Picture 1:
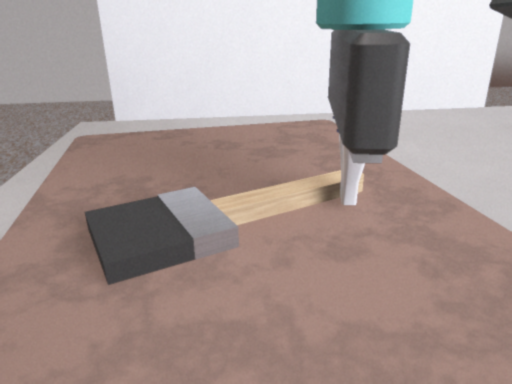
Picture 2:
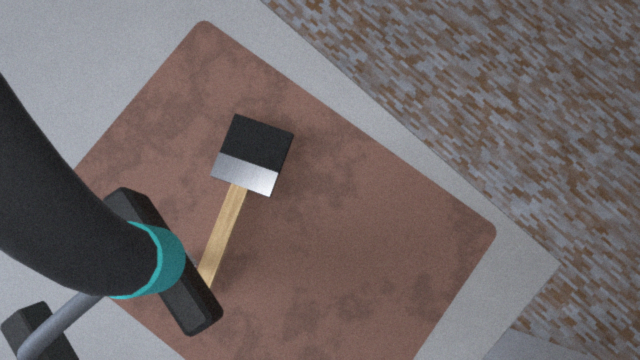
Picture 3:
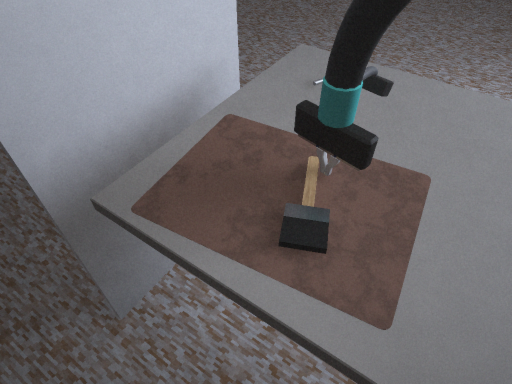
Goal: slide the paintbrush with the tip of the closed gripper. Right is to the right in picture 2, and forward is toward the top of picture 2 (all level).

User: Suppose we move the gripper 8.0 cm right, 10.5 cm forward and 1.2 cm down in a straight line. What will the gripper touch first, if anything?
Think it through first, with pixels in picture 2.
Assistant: Path of the gripper's tip: (189, 260) to (271, 161)
Height above the table: 0.4 cm to -0.8 cm
After 0.7 cm, a finger hits the paintbrush at (200, 263).
Answer: The paintbrush
